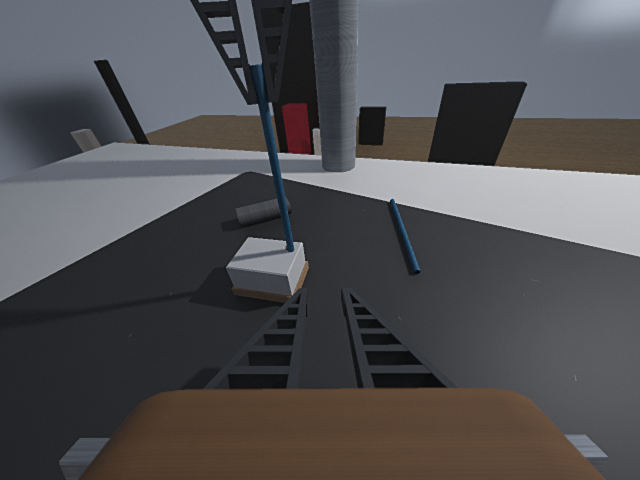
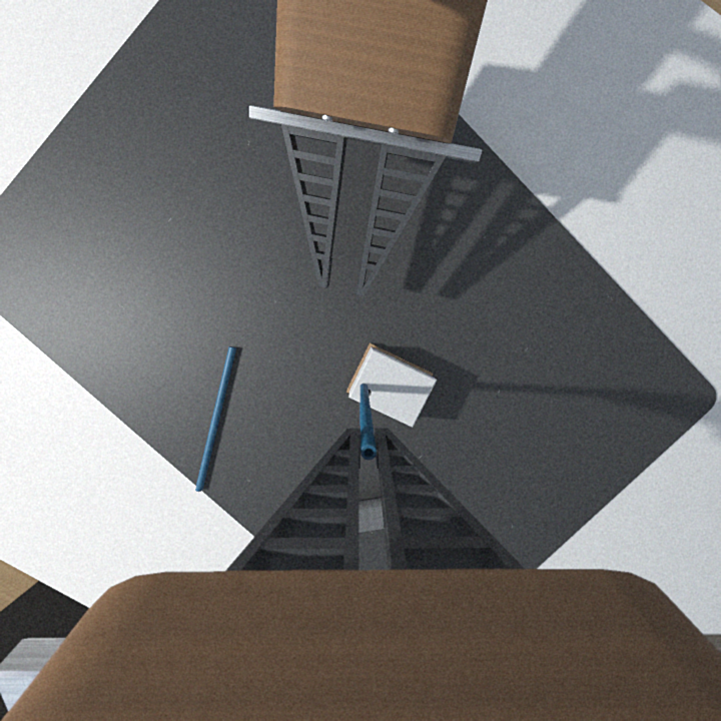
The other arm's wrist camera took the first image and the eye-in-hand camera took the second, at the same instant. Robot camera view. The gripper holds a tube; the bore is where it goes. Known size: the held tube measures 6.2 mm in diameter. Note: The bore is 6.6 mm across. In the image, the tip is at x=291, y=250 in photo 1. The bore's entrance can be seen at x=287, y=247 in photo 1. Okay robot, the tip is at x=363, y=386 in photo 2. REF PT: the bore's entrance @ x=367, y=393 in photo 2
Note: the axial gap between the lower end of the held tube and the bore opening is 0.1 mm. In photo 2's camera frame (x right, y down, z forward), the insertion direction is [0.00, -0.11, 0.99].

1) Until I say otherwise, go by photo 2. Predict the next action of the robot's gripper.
Move the tube 2.9 mm to the right and 5.0 mm toward the bottom of the picture. Then slide it straight in.
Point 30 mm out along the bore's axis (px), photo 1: x=281, y=220
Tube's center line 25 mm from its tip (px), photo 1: x=286, y=227
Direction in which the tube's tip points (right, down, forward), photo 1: [0.07, 0.77, 0.63]
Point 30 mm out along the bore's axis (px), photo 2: x=368, y=402
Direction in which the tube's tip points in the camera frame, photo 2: [0.00, -0.11, 0.99]
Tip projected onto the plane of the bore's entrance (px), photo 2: x=363, y=386
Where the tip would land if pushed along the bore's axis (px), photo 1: x=291, y=250

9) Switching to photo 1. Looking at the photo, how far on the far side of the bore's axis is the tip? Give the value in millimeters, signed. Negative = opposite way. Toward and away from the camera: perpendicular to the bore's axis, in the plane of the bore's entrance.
-5.0

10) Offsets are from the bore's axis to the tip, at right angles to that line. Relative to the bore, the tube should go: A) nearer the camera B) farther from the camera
B
